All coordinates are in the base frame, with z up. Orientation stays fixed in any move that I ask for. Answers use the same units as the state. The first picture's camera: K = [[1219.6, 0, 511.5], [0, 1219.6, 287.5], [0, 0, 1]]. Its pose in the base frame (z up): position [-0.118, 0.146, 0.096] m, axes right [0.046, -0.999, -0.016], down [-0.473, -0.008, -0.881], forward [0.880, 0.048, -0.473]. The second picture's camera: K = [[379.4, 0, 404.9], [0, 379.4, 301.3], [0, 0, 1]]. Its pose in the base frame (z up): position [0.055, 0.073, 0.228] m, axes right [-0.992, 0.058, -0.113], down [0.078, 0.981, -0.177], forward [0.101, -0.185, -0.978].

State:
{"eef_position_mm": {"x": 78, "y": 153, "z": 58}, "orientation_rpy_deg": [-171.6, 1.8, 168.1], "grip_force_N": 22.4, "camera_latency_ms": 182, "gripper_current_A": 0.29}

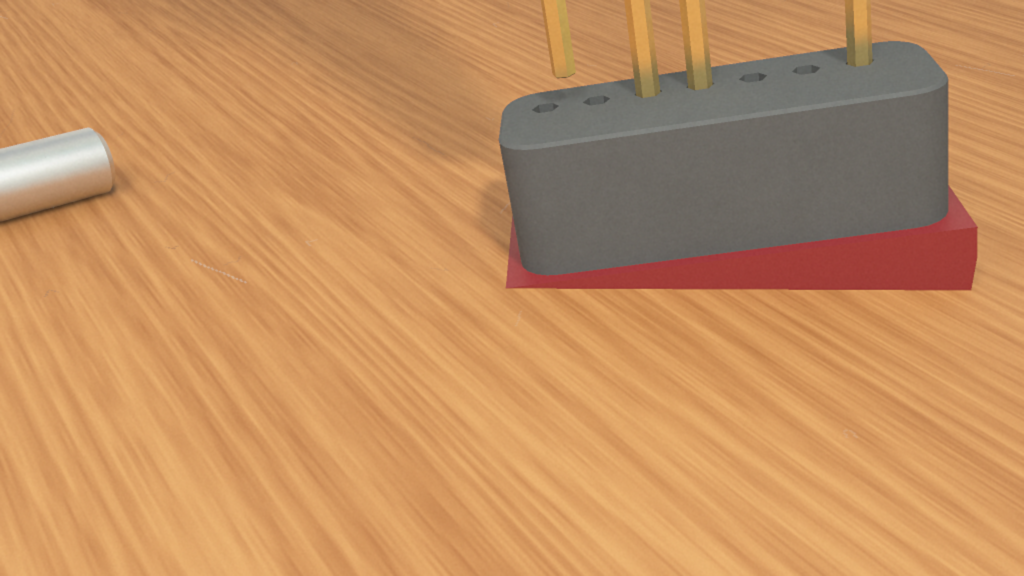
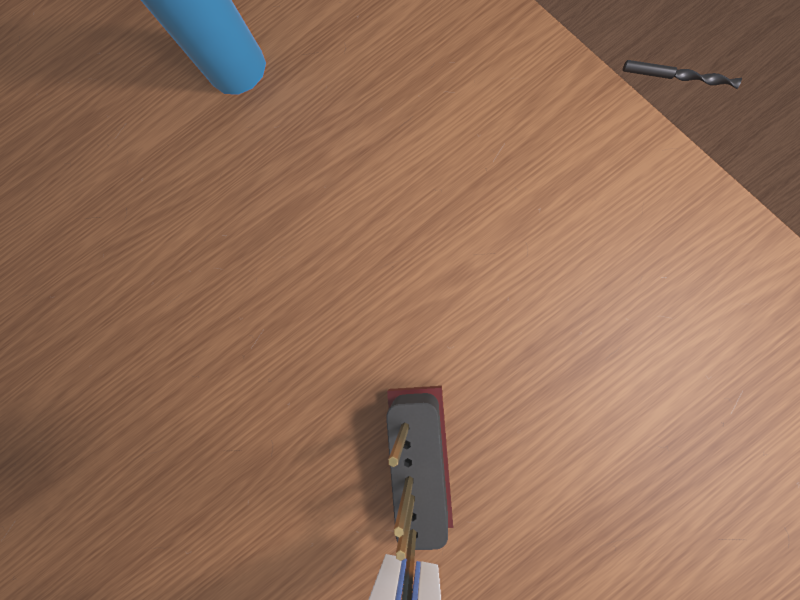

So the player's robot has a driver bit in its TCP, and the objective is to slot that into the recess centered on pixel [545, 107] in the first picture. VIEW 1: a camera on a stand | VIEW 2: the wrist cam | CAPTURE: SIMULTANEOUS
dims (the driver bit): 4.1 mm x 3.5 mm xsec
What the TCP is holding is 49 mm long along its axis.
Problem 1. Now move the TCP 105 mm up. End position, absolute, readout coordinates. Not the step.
{"x": 78, "y": 153, "z": 163}

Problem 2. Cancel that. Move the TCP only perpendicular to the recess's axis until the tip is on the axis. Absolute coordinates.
{"x": 78, "y": 157, "z": 57}
